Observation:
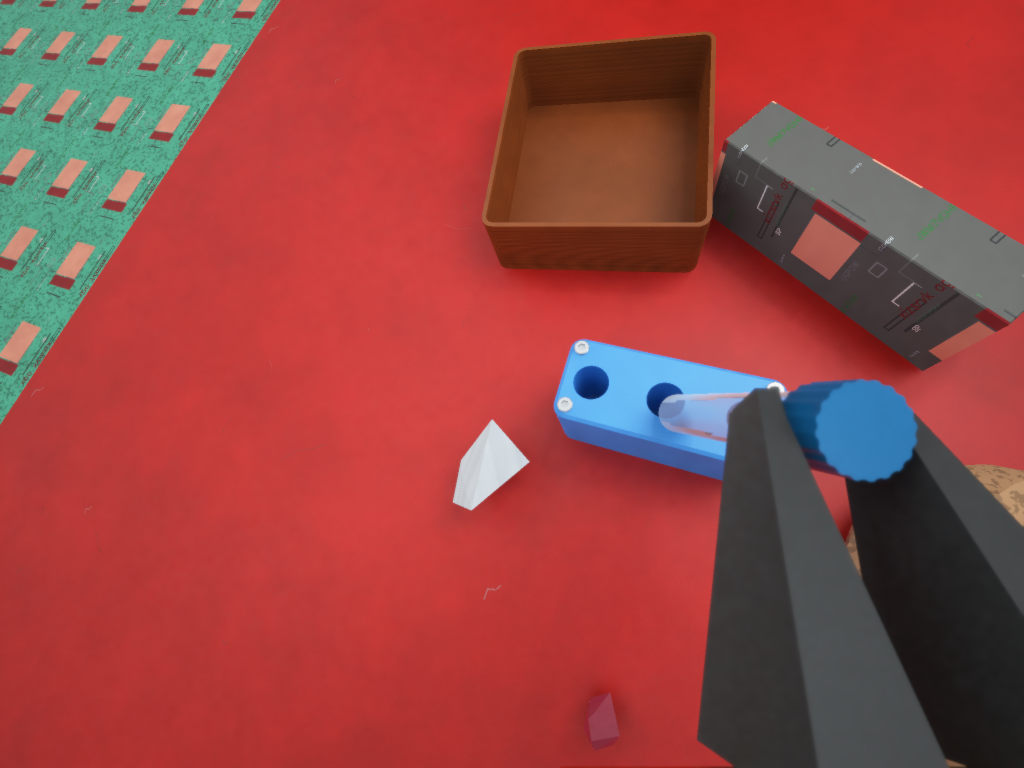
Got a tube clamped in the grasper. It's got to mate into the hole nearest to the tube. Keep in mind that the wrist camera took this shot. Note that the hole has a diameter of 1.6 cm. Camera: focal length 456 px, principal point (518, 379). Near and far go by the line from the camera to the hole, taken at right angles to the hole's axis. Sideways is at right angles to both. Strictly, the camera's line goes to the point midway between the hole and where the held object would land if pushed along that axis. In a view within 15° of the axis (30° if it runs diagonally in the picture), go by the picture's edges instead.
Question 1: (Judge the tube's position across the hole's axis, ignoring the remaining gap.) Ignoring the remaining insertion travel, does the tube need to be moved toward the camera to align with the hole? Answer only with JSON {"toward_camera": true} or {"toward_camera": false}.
{"toward_camera": false}
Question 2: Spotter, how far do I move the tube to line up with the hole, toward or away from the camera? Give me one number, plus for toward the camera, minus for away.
-5.0 mm
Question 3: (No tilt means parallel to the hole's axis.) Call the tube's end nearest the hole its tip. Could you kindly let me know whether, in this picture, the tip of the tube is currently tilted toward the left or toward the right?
The tip is tilted toward the left.
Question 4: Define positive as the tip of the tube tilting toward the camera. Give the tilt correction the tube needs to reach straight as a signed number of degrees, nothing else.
10
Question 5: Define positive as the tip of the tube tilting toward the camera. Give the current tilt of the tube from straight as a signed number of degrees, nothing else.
-10
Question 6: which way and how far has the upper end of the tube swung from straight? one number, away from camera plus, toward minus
-10°
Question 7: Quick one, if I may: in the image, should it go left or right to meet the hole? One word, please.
left
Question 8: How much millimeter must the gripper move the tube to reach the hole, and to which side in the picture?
6.1 mm to the left
